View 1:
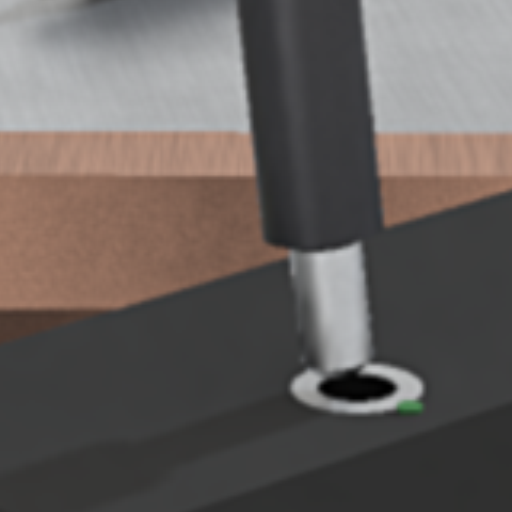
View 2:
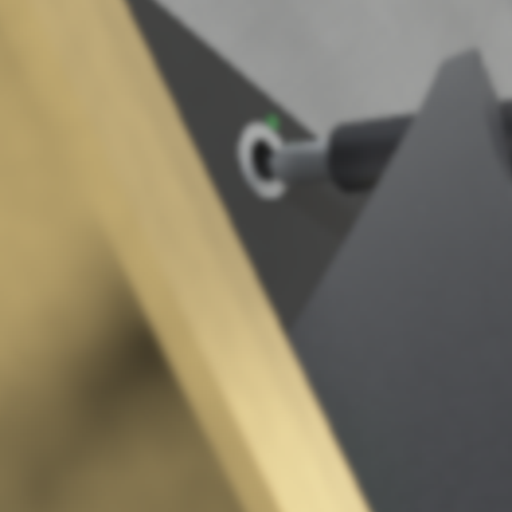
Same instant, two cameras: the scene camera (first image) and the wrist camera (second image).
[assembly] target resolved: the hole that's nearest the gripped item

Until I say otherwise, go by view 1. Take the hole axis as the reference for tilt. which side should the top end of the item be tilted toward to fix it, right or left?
right
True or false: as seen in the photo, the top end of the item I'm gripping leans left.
True
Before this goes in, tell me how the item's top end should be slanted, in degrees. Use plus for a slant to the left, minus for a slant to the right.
-6°
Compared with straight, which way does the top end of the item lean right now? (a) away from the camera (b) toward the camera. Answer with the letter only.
a
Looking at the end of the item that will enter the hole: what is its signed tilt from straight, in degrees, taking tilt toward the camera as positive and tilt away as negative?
5°
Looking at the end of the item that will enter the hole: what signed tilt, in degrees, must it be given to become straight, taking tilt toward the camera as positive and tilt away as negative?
-5°
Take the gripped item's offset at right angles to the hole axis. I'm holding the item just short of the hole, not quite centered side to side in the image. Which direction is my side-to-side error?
Leftward.
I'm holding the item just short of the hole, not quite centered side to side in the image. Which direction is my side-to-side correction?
Rightward.
